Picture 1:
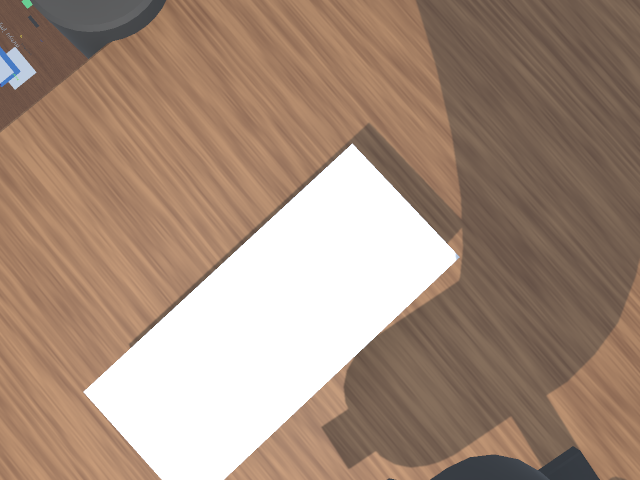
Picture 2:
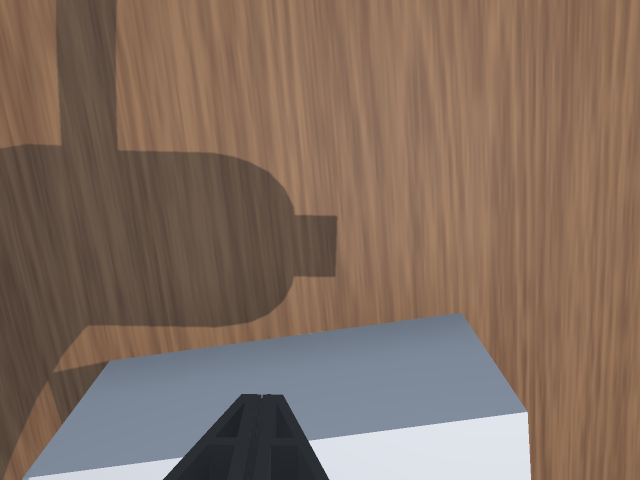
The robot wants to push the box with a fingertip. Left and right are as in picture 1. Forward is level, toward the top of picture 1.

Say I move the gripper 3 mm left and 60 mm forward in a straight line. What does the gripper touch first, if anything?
Nothing
